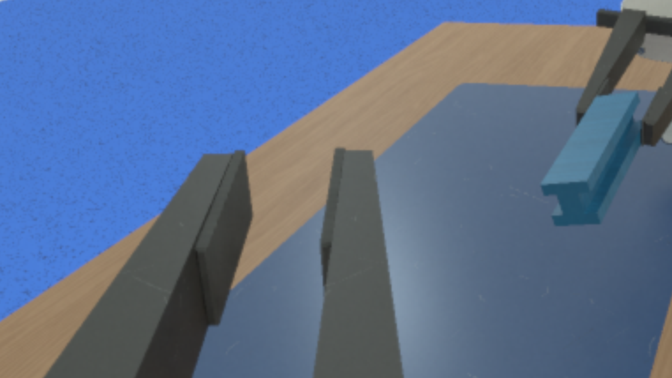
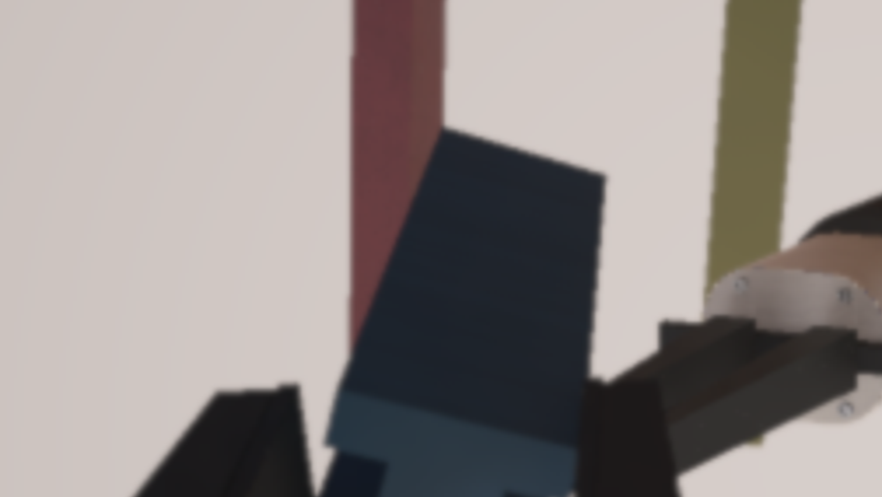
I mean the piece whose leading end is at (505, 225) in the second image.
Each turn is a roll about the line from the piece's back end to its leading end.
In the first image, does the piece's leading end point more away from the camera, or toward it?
Toward

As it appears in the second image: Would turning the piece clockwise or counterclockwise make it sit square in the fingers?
Counterclockwise

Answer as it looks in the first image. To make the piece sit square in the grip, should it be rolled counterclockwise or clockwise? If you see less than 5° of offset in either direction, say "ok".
Clockwise

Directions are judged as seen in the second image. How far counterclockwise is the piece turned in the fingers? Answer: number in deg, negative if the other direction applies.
-18
